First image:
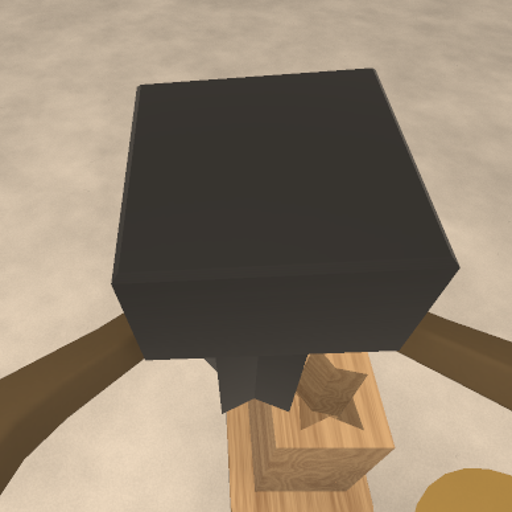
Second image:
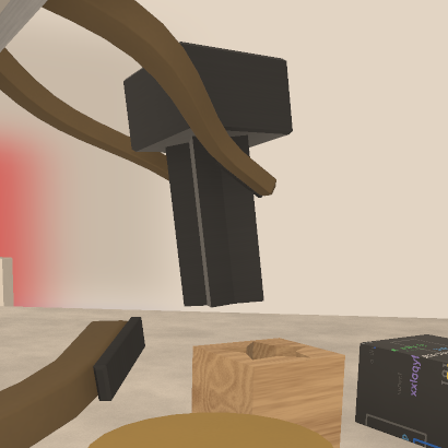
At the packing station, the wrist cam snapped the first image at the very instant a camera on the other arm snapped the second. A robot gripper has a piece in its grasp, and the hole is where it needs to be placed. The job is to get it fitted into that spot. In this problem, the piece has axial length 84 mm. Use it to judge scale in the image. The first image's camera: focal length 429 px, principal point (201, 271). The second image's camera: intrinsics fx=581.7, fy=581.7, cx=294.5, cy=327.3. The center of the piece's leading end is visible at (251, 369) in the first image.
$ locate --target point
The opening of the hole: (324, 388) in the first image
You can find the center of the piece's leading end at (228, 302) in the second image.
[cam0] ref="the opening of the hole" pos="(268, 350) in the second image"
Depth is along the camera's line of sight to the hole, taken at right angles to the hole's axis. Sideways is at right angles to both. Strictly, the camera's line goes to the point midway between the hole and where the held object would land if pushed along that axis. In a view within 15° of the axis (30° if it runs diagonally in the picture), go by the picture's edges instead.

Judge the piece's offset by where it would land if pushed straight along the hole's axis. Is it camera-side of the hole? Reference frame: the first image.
Yes.
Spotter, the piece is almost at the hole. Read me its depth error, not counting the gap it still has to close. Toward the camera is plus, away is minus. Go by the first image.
+11.9 mm
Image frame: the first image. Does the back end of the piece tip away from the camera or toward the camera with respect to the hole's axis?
Toward
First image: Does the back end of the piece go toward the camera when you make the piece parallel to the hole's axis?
No
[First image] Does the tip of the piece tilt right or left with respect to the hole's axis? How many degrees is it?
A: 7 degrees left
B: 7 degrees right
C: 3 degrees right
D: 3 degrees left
C
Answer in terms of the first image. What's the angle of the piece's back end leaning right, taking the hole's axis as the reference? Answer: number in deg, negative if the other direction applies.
-3
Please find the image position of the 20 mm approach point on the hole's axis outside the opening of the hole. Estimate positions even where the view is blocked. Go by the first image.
(340, 359)
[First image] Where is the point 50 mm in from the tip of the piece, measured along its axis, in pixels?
(257, 279)
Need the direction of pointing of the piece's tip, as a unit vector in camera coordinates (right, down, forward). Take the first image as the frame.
[0.07, 0.57, 0.82]
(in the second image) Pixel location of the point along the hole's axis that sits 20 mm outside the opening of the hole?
(270, 292)
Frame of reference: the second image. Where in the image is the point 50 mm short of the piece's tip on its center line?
(213, 165)
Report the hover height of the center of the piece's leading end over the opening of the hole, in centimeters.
1.38 cm
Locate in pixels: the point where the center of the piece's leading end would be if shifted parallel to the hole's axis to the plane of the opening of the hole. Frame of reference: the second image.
(227, 338)
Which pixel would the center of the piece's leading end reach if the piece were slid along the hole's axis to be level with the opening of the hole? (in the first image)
(247, 388)
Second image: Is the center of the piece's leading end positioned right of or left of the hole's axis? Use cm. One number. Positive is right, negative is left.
-1.49
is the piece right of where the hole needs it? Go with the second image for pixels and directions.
no
